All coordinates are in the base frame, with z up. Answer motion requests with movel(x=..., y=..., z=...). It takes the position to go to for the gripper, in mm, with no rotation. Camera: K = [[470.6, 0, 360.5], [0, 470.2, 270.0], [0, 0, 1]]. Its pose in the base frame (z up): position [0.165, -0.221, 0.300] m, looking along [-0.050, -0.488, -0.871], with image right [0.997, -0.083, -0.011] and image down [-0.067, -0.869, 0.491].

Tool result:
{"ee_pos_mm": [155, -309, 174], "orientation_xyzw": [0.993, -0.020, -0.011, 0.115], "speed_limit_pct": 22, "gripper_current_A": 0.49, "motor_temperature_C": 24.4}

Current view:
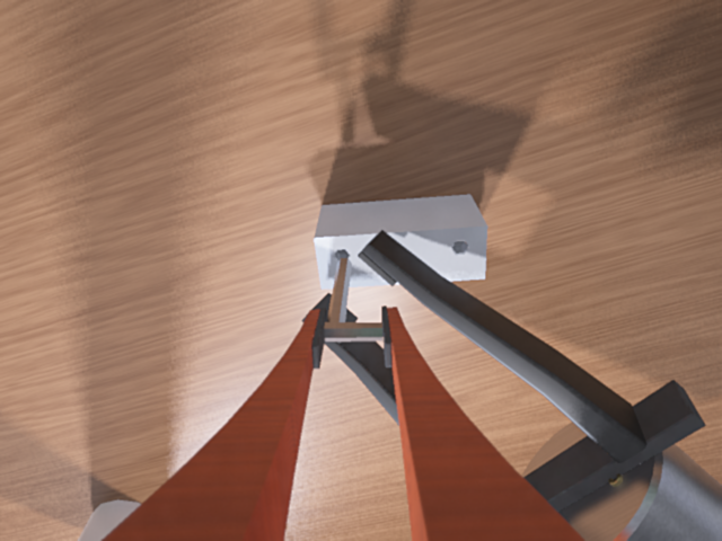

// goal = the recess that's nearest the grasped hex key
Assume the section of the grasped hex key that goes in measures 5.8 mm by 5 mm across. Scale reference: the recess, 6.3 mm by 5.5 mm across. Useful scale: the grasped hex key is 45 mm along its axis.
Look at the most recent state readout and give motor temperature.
24.4 C
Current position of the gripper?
[155, -309, 174]
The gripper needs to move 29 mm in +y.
movel(x=155, y=-280, z=174)
